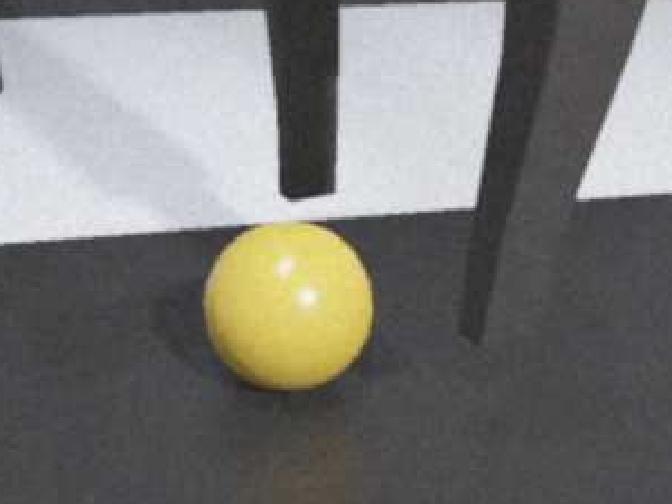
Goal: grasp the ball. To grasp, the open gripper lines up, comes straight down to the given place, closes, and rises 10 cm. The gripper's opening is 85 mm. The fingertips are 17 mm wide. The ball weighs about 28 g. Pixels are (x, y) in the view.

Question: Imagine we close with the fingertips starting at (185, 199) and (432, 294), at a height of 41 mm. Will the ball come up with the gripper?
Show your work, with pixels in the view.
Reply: Way in: clear.
The fingers overlap it by 4 mm from their tips.
They meet a corner or a slope.
That's too steep for friction to hold.
Answer: No.
